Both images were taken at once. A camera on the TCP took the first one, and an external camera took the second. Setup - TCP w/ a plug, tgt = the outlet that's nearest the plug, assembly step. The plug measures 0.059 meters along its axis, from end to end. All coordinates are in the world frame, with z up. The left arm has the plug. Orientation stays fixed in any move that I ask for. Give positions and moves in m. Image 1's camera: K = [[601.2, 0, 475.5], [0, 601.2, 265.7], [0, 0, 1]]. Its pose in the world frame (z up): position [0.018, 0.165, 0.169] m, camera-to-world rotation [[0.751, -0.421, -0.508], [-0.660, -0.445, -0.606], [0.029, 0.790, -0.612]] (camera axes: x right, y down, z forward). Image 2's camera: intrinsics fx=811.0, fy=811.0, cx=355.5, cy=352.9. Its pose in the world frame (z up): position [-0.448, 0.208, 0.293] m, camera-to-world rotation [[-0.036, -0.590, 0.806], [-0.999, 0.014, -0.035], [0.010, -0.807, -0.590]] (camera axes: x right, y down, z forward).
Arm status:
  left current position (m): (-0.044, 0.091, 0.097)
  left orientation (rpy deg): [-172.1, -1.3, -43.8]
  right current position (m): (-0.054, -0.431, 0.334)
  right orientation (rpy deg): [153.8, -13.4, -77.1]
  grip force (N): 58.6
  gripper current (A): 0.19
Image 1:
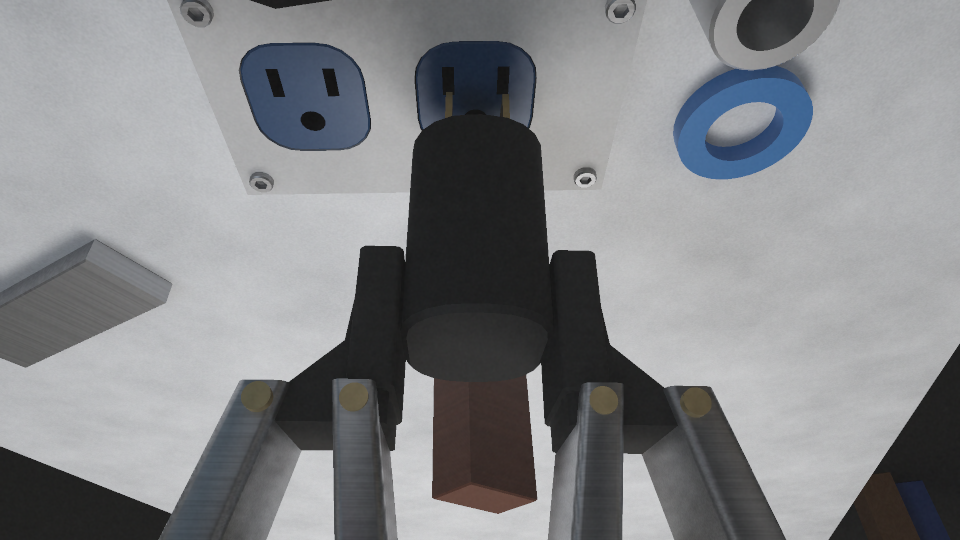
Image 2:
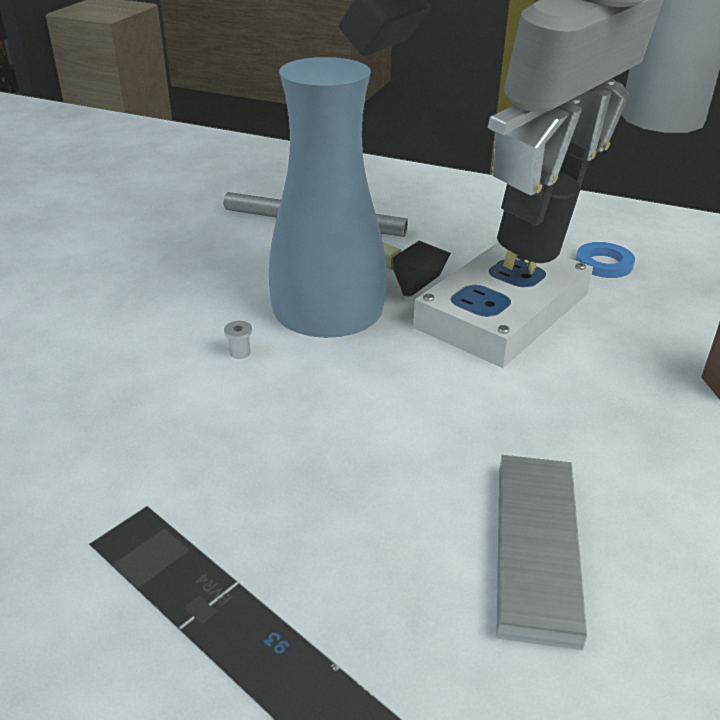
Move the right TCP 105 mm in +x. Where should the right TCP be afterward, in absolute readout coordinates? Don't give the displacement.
(0.051, -0.431, 0.334)
